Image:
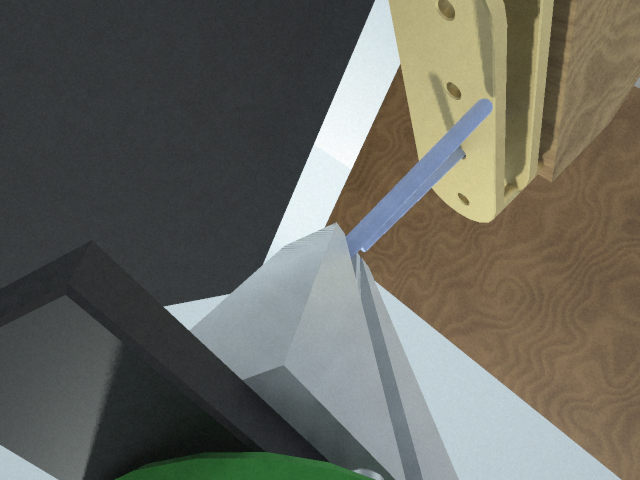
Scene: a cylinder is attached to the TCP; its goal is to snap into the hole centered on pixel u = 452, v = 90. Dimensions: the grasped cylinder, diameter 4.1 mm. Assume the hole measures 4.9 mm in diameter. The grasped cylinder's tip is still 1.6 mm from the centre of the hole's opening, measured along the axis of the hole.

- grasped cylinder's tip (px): (488, 101)
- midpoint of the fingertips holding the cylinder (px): (327, 254)
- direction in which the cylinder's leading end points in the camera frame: [0.68, -0.69, 0.23]
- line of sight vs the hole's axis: 60°
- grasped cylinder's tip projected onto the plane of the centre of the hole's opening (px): (493, 97)
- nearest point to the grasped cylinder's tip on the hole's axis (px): (448, 94)
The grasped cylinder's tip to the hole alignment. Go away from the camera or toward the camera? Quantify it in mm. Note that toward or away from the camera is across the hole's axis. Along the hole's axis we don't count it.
away, 11 mm
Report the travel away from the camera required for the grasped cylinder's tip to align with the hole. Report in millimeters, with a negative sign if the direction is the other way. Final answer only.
11
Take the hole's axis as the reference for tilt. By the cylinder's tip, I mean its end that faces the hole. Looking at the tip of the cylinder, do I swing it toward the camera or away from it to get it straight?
Toward
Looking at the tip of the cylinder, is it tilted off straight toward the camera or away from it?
Away
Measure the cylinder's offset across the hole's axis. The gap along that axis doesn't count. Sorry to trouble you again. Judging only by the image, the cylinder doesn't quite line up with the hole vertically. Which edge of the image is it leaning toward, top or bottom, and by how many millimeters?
Bottom, 8 mm
